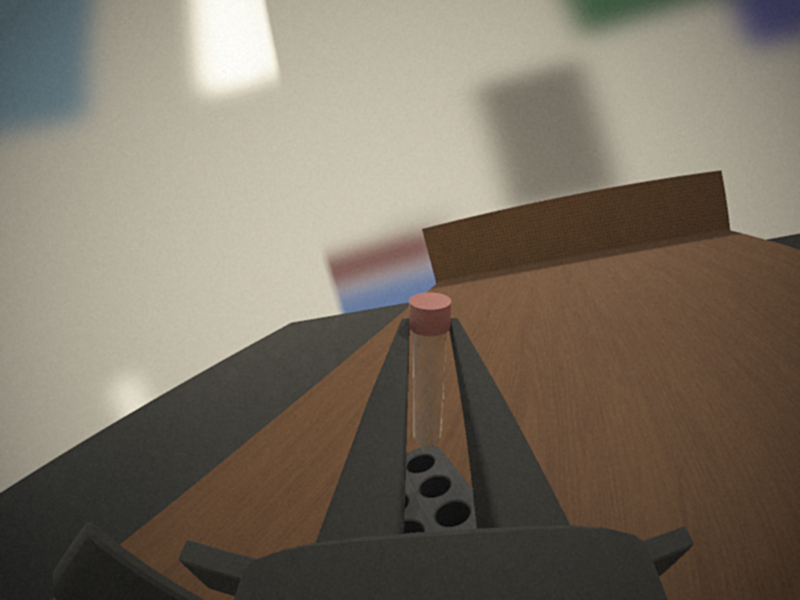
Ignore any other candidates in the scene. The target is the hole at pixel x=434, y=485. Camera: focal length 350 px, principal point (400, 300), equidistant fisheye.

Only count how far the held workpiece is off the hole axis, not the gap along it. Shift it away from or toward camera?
Toward
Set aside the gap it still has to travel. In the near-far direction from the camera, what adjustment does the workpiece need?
Move it nearer the camera.
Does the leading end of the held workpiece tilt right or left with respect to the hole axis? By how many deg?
12° left
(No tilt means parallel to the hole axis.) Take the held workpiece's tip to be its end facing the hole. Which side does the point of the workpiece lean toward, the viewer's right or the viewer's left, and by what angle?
The viewer's left, 12°
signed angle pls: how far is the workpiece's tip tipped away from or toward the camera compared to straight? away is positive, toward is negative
+14°
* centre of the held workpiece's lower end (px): (426, 450)
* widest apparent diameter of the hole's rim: 32 px
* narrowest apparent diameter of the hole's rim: 20 px
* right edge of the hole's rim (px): (449, 481)
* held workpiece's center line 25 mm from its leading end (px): (427, 420)
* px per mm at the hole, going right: 1.7
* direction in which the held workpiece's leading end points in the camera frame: [0.02, 0.92, 0.40]
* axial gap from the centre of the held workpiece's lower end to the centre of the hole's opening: 17.2 mm
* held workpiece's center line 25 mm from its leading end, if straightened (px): (416, 416)
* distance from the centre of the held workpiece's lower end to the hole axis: 13.2 mm
